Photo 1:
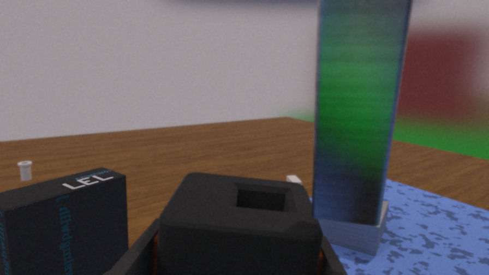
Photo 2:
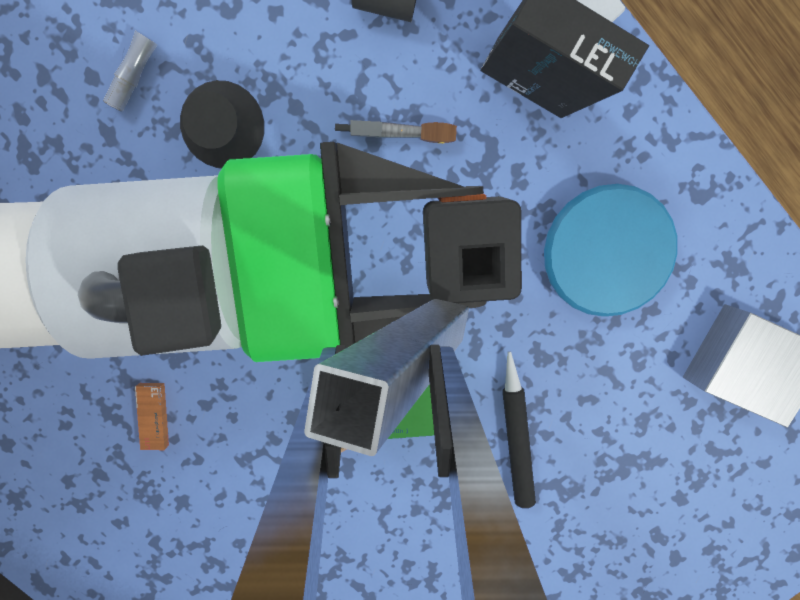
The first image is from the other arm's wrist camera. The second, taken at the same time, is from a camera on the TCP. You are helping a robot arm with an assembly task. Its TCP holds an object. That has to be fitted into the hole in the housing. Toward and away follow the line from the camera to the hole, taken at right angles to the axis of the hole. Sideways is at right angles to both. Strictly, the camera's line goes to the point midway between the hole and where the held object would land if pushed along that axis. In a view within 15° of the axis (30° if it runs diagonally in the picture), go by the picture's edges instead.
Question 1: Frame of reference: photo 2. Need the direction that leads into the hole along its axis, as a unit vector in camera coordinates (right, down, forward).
[-0.01, -0.25, 0.97]
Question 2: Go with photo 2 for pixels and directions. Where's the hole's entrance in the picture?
(482,267)
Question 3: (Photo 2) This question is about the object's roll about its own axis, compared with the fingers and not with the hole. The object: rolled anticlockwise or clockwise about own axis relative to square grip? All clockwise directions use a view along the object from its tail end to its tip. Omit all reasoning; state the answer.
clockwise
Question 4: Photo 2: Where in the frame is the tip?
(447,320)
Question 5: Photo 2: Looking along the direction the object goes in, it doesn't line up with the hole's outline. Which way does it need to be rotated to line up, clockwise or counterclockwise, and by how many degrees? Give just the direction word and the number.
counterclockwise 13.2
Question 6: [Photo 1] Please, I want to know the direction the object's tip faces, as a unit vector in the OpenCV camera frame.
[0.07, 0.88, 0.46]
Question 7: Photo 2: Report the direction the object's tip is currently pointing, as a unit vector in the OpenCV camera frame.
[0.26, -0.11, 0.96]
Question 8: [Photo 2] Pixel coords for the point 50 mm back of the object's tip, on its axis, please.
(419,344)
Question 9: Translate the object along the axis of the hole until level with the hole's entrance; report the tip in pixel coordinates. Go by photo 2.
(445,315)
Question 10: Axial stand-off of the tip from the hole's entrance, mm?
7 mm
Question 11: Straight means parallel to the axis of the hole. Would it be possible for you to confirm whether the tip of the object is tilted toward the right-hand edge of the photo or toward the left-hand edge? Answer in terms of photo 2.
It is tilted toward the right-hand edge.
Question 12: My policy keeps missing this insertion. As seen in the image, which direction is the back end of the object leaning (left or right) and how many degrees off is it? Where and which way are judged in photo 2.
Left, 9.7 degrees
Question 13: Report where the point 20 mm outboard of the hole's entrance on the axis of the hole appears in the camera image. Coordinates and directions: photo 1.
(270,130)
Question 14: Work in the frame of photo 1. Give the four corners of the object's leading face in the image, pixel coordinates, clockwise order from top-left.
(316,181), (375,186), (380,226), (311,218)
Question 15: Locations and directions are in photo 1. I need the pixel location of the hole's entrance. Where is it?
(262,196)
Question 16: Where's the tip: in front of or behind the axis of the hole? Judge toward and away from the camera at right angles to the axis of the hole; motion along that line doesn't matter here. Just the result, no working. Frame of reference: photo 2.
behind
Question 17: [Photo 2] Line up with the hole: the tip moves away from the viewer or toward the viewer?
toward
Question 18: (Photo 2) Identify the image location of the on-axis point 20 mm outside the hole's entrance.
(491,277)
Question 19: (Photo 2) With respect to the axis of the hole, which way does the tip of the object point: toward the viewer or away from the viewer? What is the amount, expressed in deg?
away, 14.8 degrees
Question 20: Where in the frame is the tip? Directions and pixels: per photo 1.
(345,201)
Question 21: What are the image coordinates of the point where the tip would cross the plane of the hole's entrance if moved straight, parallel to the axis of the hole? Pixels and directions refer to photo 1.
(340,228)
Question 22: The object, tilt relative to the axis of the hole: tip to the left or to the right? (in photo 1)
right
